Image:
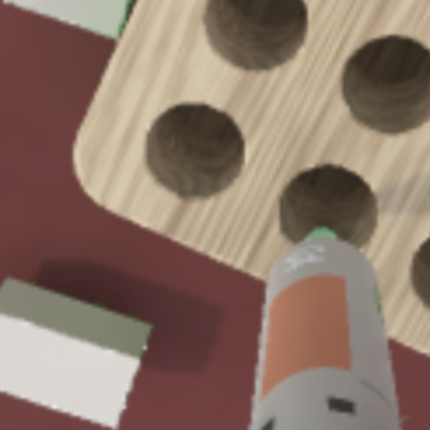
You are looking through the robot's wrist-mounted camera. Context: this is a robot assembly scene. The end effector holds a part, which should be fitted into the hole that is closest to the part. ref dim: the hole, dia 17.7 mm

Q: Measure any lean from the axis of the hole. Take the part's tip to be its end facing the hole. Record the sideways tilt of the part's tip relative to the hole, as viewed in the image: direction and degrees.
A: Left, 2°
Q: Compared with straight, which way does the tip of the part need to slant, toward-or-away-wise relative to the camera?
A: Toward the camera
